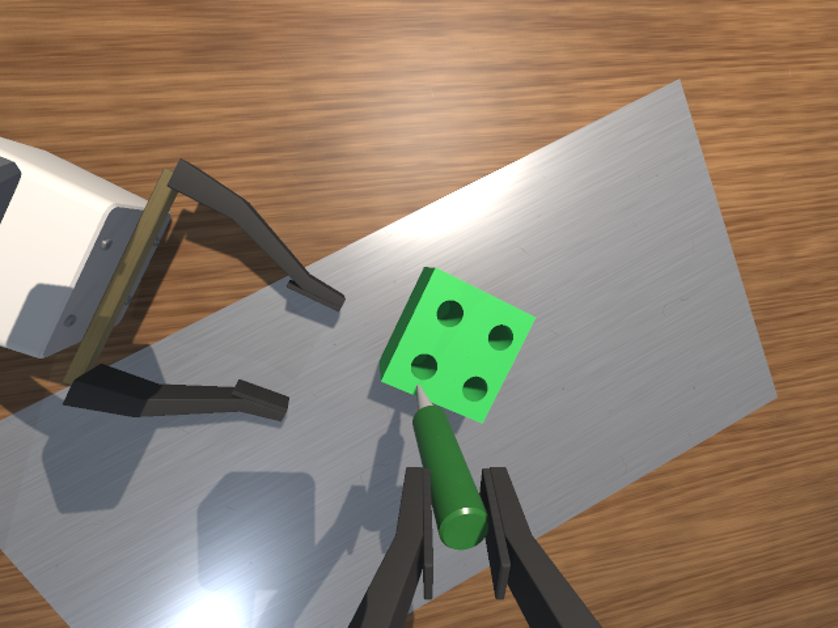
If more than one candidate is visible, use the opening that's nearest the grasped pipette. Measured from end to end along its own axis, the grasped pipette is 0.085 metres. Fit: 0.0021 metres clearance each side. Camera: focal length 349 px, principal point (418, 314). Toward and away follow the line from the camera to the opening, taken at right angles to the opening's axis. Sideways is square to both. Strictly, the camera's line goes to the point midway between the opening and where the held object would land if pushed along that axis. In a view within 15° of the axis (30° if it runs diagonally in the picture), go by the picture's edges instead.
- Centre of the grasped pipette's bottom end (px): (418, 386)
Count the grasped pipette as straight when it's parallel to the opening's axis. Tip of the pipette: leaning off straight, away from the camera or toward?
Toward
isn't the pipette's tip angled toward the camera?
yes
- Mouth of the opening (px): (424, 366)
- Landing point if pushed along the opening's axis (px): (418, 386)
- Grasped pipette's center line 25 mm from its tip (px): (427, 413)
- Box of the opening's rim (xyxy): [410, 353, 437, 379]
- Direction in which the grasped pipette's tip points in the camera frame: [-0.16, -0.29, 0.95]
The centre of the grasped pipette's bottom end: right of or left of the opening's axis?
Left
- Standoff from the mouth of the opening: 0.3 mm
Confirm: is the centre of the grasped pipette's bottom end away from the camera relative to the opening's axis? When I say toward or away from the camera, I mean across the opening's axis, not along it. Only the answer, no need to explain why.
Yes
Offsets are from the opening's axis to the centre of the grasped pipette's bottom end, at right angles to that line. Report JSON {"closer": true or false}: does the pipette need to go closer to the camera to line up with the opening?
{"closer": true}
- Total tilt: 9 deg
